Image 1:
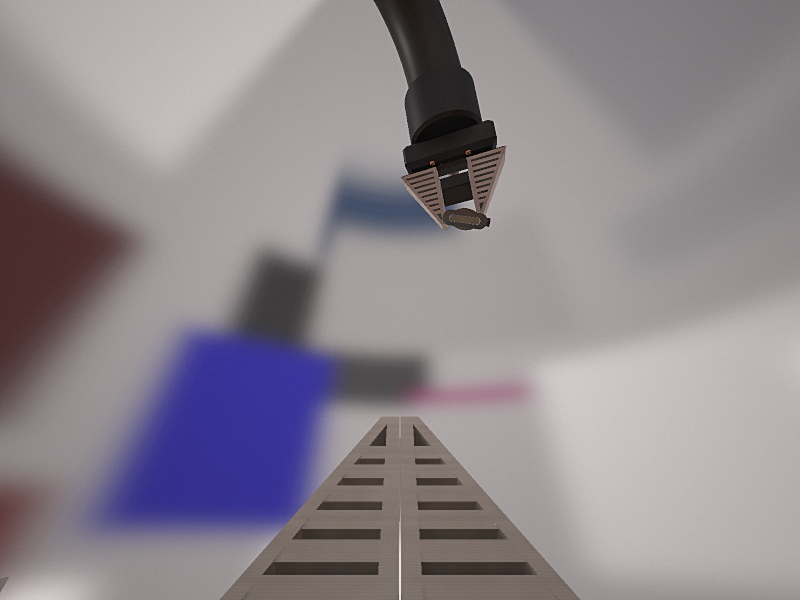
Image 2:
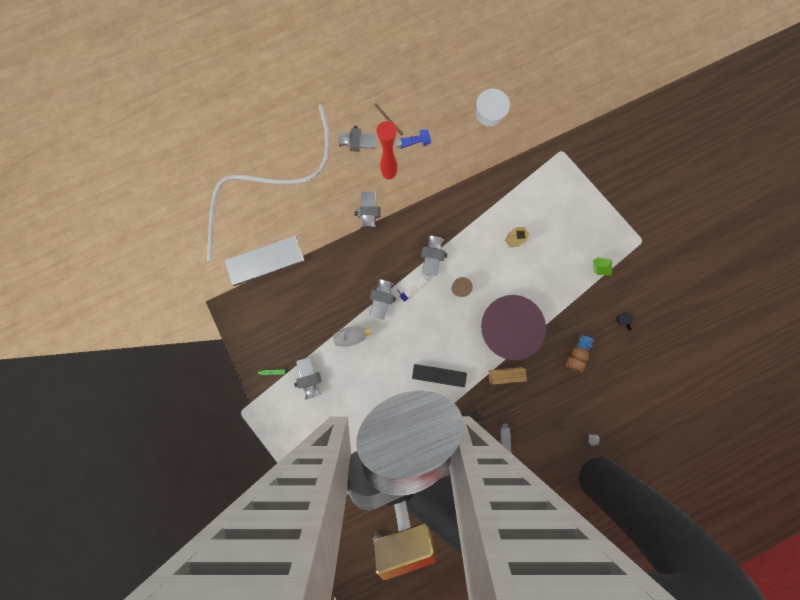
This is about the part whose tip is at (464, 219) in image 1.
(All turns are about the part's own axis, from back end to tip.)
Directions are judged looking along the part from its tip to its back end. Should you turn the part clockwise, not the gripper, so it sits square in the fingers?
no

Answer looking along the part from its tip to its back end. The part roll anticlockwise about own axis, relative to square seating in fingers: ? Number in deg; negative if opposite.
-21

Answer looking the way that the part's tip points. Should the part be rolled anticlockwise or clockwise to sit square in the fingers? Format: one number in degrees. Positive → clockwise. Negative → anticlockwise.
+21
